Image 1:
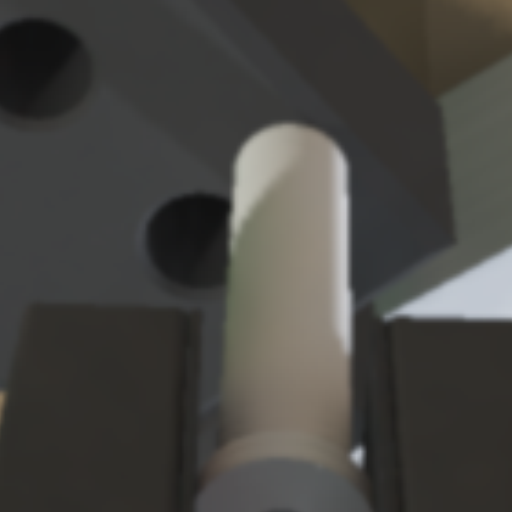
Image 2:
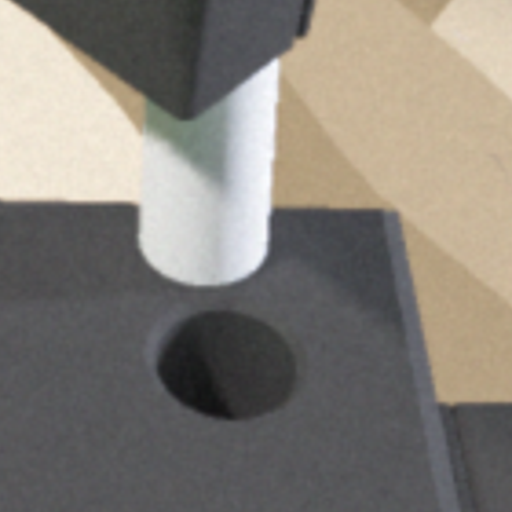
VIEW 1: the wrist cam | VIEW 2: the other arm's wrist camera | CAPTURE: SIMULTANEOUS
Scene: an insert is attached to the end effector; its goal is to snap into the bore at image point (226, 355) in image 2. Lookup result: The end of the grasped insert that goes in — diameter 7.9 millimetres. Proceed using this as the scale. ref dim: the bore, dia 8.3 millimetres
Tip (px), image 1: (290, 172)
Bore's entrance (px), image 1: (200, 246)
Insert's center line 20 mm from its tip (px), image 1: (286, 368)
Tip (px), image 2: (202, 239)
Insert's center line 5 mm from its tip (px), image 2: (205, 176)
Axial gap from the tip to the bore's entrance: 0.2 mm
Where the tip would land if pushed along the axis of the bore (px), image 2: (202, 242)
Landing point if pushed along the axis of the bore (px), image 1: (291, 171)
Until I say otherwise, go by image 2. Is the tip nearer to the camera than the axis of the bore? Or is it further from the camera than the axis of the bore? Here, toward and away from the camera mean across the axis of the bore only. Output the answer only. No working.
Further
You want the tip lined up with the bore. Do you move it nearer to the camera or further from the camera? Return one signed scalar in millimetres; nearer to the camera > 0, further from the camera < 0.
9.1
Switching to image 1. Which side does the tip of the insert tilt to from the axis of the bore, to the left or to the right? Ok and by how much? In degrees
0°
